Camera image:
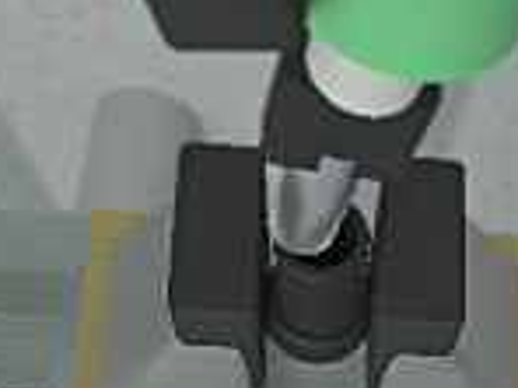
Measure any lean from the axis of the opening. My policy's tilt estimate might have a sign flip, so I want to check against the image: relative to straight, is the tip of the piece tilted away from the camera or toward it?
The tip is tilted toward the camera.
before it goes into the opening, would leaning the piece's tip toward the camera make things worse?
yes
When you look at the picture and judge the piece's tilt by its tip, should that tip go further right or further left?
The tip should go further right.
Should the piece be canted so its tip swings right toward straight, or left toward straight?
Right
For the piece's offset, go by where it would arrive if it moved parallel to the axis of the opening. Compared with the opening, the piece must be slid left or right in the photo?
Right
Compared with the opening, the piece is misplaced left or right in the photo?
Left
